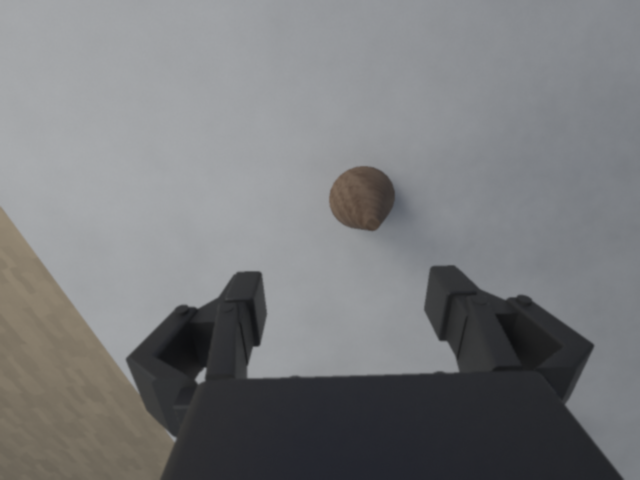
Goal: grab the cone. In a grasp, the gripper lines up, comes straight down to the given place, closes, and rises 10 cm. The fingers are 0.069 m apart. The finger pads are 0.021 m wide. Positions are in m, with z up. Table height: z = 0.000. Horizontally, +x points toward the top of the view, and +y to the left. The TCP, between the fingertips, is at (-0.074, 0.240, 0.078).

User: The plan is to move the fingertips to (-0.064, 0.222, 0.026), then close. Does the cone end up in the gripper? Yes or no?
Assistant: Yes

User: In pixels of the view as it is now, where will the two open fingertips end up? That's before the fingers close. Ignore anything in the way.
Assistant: (308, 223) and (430, 219)

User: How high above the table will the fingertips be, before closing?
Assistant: 0.026 m

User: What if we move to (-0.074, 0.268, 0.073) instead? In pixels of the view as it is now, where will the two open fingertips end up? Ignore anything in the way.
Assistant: (203, 288) and (359, 283)

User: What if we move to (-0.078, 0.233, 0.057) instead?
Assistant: (285, 275) and (424, 270)

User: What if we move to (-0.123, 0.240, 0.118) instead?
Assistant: (259, 462) and (441, 457)

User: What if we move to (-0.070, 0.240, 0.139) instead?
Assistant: (226, 427) and (508, 419)

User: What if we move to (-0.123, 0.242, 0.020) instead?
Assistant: (280, 302) and (383, 299)

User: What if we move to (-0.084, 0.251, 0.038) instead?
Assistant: (256, 265) and (380, 261)

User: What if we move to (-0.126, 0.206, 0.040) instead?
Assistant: (335, 325) and (447, 322)

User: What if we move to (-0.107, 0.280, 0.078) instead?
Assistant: (184, 351) and (329, 346)
